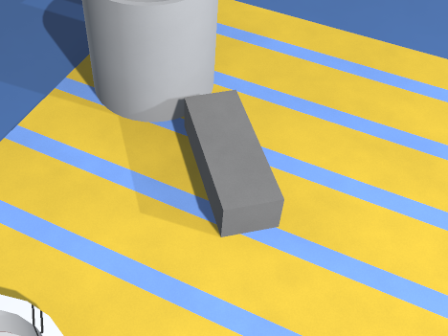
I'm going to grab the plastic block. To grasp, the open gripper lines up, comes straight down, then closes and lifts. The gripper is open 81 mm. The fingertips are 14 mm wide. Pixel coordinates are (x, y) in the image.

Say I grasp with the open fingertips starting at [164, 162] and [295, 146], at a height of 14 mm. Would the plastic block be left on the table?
No
